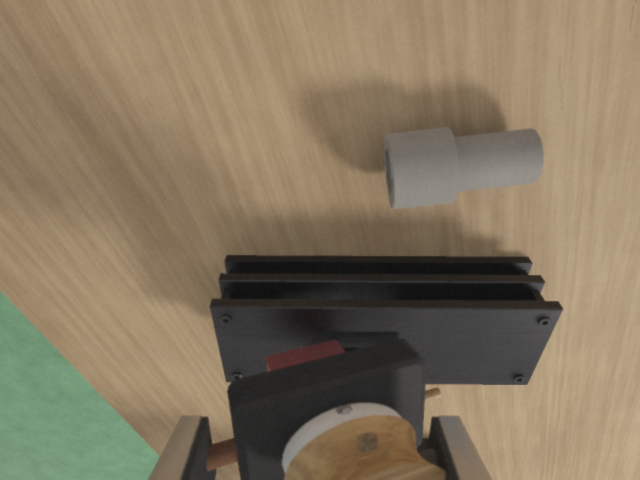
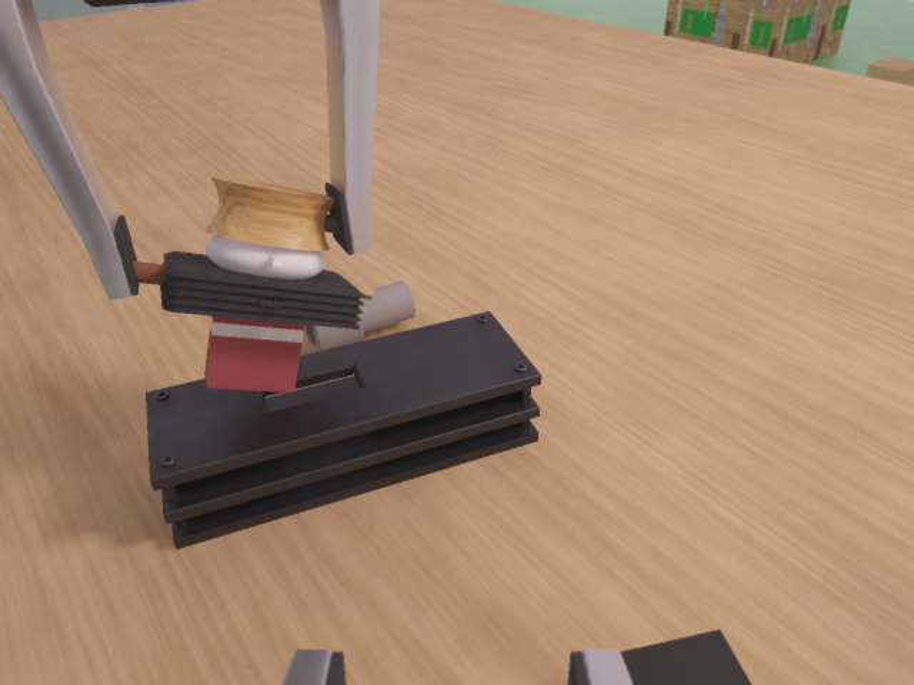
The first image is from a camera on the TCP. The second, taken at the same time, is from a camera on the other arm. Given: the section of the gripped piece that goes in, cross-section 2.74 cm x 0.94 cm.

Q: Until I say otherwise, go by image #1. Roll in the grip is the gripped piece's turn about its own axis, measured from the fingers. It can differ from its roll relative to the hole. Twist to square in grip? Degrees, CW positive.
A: +3°
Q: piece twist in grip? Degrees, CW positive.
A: -3°
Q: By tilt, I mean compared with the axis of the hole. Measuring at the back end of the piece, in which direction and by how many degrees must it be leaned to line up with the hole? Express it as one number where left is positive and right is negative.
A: +20°
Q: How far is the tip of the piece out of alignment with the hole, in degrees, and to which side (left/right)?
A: 20 degrees, left
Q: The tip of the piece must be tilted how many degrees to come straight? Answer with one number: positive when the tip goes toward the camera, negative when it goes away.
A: +16°
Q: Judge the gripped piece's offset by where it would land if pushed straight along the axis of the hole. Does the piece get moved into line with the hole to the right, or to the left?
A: right
